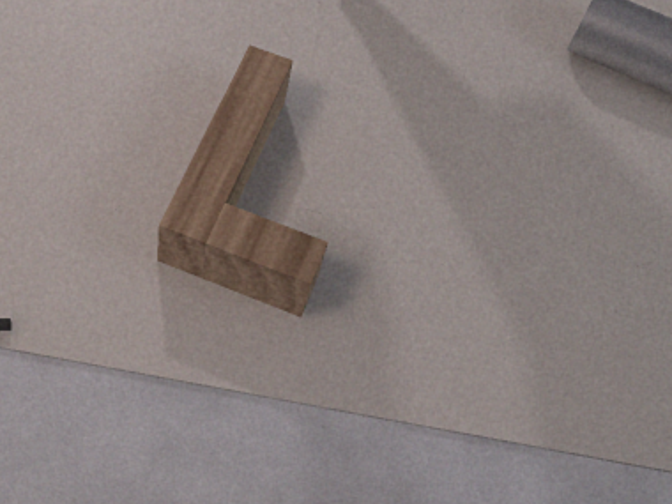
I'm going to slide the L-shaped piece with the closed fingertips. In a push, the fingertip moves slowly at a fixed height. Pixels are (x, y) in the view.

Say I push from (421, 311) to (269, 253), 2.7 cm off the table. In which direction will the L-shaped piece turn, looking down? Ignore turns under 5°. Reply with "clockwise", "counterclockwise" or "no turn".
clockwise
